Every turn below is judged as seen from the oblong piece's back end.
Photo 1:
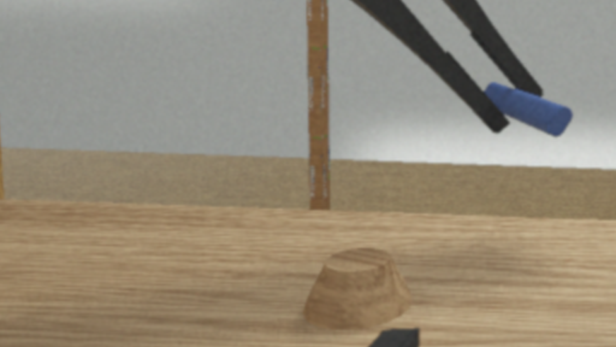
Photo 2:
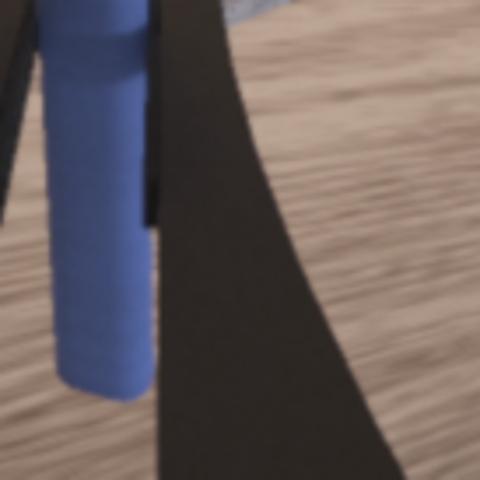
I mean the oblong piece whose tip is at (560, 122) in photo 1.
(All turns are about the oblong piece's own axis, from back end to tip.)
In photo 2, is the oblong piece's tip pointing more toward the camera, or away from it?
Away

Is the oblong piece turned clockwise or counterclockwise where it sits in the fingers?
Clockwise

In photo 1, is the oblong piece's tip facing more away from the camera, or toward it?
Toward
